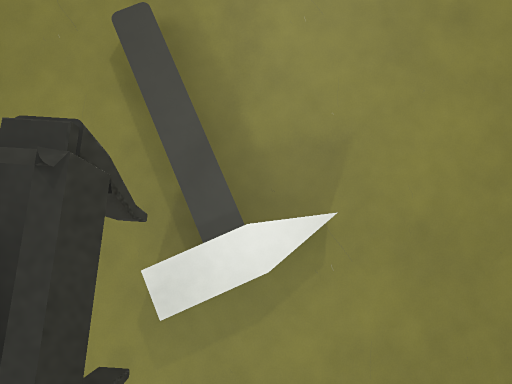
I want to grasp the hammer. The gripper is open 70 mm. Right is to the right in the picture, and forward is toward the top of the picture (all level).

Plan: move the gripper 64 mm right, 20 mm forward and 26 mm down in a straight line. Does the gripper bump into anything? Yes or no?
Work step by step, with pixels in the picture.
Path of the gripper's tip: [122, 292] to [253, 252]
Height above the table: 74 mm to 48 mm
Nothing is in the way.
Answer: No
